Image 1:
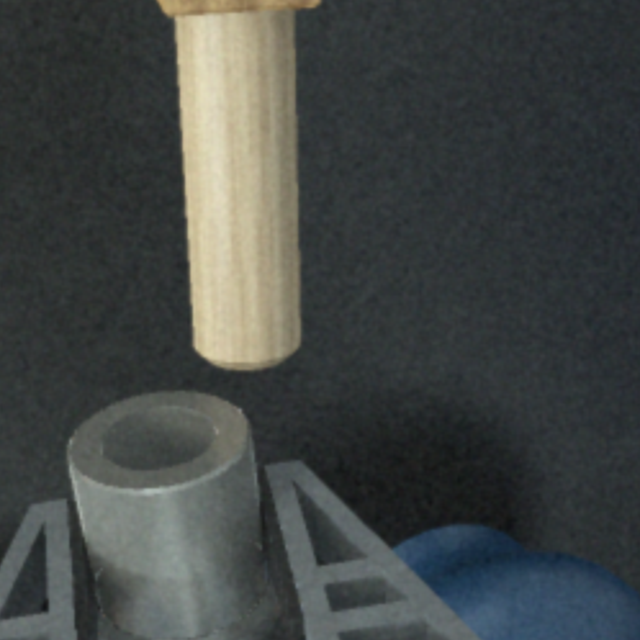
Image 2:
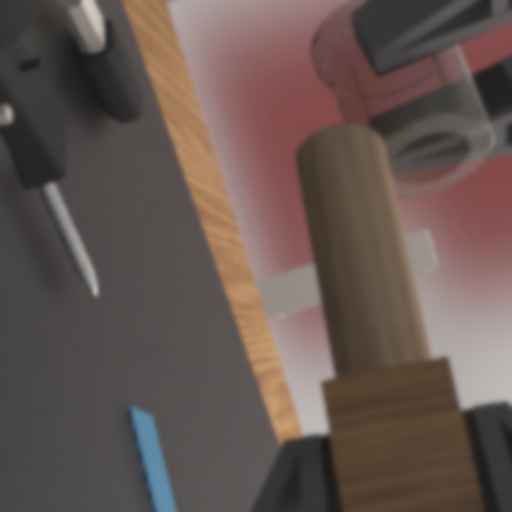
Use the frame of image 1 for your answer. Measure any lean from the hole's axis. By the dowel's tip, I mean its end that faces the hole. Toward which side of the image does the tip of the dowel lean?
Left
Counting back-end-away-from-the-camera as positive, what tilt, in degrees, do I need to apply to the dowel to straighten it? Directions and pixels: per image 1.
-7 degrees
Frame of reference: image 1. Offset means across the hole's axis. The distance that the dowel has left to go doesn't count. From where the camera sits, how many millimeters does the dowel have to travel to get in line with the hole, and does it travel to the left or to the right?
11.1 mm, to the left
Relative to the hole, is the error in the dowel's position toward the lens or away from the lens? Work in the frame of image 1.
Away from the lens
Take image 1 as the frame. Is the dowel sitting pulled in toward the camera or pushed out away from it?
Pushed out away from the camera, 13.5 mm.
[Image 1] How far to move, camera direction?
13.5 mm toward the camera.
